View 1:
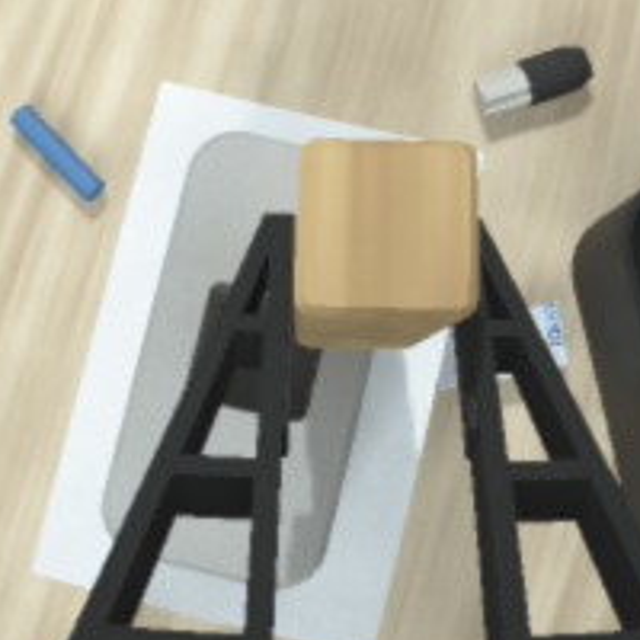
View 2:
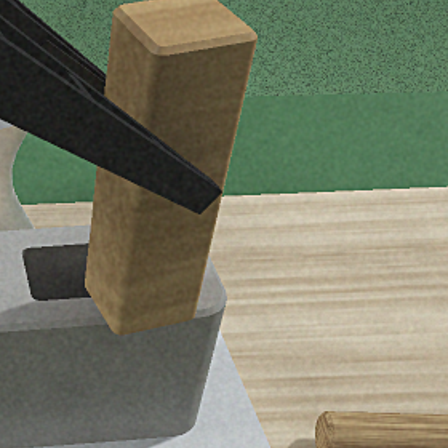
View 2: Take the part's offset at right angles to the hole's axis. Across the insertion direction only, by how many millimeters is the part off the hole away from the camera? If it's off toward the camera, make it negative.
-9 mm

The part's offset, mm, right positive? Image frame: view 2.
18 mm

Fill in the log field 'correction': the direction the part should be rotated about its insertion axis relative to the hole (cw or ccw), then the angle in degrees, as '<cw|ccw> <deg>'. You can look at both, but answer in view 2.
cw 11

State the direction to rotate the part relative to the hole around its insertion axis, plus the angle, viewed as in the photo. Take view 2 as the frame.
clockwise, 11°

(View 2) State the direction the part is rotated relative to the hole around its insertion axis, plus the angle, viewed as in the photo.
counterclockwise, 11°
